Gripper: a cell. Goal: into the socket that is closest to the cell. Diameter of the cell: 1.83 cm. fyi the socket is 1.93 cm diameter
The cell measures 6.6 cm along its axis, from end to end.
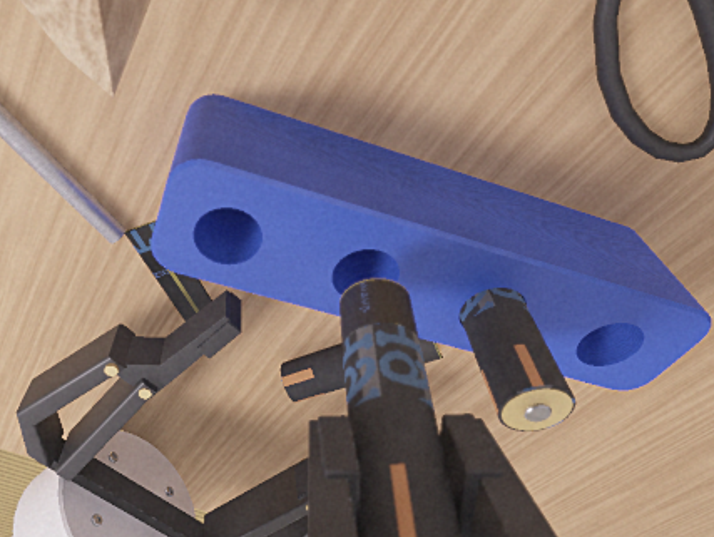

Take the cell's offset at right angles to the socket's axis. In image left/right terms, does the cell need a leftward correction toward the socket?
Yes
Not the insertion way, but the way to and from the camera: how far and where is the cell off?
3.9 mm too close to the camera
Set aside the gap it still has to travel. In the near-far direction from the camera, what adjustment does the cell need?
Move it farther from the camera.
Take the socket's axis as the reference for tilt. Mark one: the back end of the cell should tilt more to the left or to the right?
right
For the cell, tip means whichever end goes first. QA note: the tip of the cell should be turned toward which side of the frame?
Left
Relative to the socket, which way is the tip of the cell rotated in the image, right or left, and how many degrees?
Right, 3 degrees
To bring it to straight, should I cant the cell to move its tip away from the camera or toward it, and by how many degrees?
Tip away from the camera, 3°
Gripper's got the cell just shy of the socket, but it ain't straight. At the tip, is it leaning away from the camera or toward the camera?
Toward
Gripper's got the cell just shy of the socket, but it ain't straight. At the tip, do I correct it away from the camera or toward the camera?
Away
